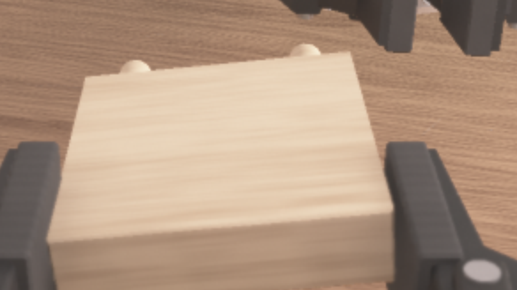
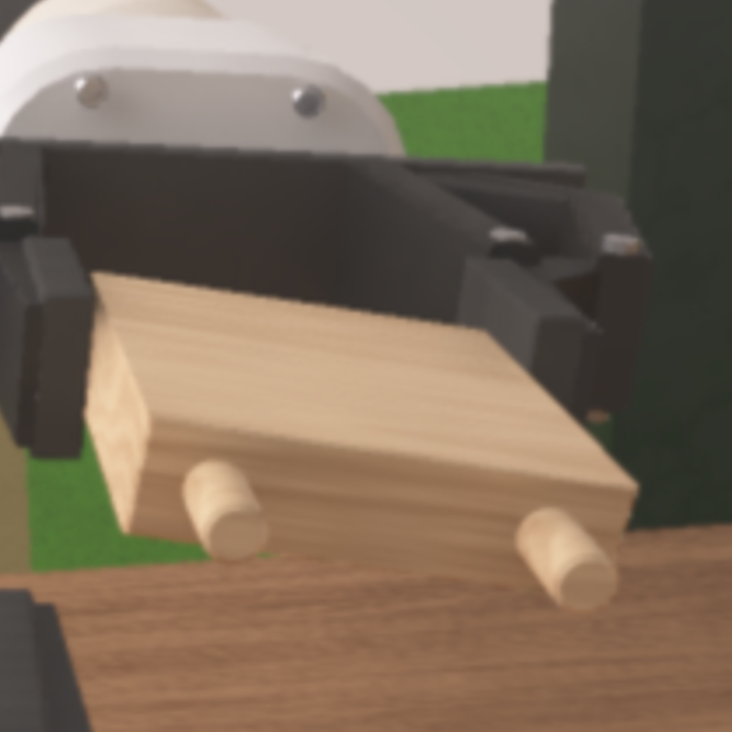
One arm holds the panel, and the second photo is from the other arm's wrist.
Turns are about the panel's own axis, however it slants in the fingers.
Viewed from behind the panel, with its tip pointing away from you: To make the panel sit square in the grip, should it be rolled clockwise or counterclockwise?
Clockwise

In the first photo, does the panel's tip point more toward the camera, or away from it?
Away

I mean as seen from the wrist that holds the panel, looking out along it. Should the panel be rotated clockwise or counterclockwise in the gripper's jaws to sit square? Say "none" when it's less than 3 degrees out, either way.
Clockwise
